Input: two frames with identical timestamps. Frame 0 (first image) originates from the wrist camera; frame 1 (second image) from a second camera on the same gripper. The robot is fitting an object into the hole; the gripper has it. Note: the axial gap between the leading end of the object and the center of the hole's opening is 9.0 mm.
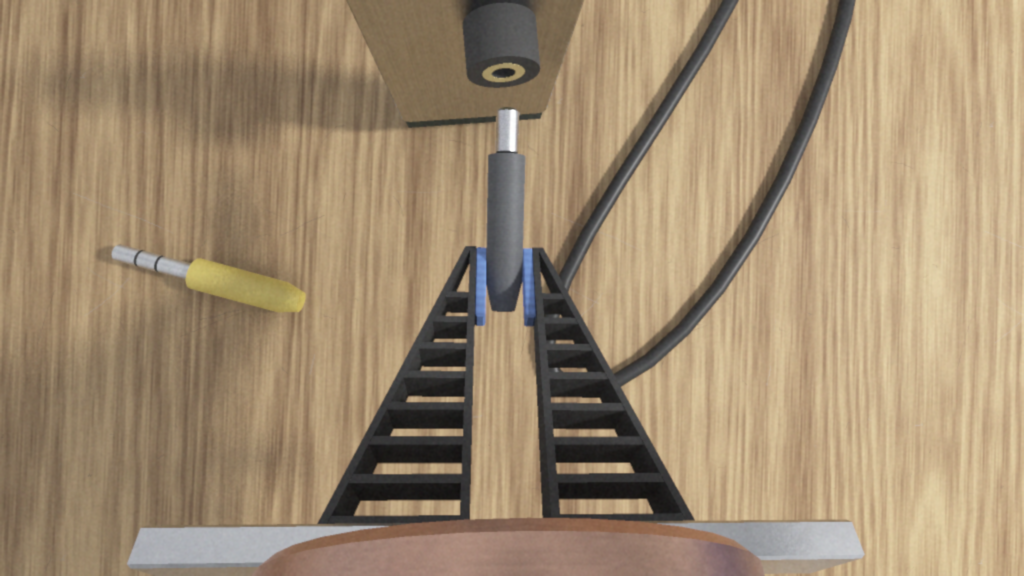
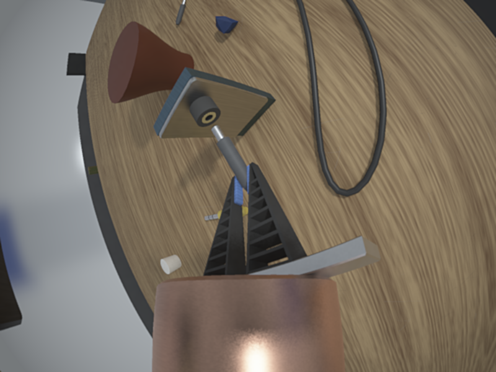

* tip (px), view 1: [507, 109]
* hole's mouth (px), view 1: [503, 73]
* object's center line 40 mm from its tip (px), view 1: [504, 276]
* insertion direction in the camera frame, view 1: [-0.09, -1.00, 0.00]
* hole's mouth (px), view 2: [209, 117]
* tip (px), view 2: [214, 127]
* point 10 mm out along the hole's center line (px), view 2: [216, 128]
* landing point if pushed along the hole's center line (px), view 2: [208, 117]
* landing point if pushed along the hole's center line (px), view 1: [504, 71]
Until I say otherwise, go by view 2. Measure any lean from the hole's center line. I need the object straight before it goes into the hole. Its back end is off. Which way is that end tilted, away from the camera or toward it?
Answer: Away from the camera.
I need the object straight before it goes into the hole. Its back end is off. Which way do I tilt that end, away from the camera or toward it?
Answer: Toward the camera.
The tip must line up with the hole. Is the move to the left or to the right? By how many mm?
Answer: 0 mm
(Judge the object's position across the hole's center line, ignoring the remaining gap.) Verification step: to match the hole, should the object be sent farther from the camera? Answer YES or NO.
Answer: YES
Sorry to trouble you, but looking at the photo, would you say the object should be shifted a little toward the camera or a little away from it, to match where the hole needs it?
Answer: away
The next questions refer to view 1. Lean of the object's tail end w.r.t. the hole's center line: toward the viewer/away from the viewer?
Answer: away
